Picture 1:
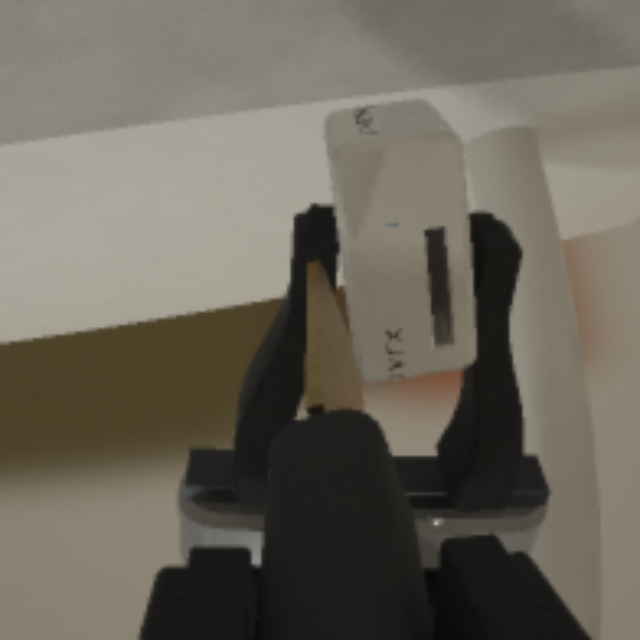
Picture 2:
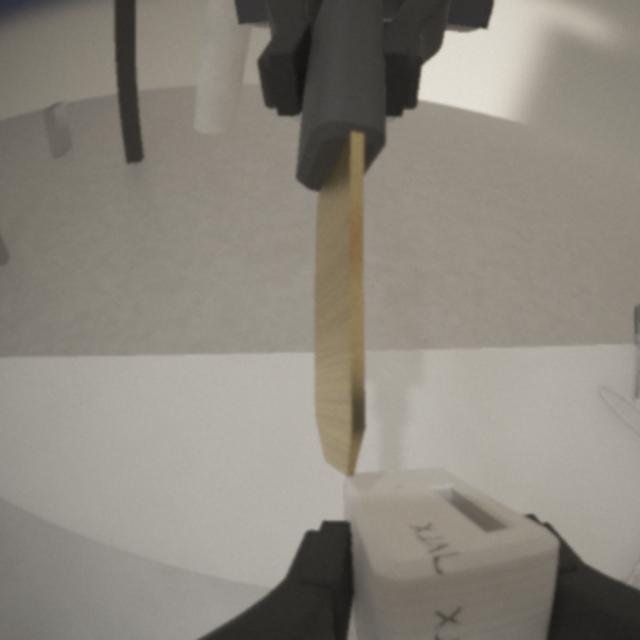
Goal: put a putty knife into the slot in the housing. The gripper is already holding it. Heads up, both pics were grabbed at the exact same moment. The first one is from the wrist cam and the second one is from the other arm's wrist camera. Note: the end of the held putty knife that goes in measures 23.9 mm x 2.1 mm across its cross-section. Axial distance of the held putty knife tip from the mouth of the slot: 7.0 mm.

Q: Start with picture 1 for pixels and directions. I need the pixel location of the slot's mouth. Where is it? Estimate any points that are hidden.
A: (440, 290)
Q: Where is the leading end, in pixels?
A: (333, 302)
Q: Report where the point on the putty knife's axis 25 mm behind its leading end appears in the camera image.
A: (337, 368)
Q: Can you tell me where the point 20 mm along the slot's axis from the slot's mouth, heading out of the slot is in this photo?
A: (458, 337)
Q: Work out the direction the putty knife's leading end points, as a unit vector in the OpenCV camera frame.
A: [0.06, -0.26, 0.96]
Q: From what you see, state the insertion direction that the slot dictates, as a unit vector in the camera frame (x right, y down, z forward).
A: [0.05, -0.28, 0.96]
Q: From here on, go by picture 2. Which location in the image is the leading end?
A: (337, 468)
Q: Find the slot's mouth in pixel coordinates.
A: (466, 503)
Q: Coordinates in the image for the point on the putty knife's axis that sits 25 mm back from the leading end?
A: (334, 318)
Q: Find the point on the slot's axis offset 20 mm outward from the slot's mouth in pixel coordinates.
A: (465, 387)
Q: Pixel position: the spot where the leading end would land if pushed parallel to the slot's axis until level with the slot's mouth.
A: (339, 507)
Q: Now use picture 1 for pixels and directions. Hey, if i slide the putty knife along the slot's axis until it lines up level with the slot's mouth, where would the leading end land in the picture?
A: (332, 286)
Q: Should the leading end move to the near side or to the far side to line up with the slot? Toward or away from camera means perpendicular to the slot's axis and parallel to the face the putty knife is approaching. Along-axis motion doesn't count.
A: Far side
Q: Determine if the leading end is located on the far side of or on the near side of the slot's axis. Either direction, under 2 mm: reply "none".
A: Near side
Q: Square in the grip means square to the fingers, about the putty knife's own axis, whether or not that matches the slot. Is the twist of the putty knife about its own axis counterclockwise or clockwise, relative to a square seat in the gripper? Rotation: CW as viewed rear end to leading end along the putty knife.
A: Counterclockwise
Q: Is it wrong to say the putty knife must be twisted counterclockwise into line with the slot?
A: Yes
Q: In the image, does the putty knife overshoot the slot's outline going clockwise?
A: No.
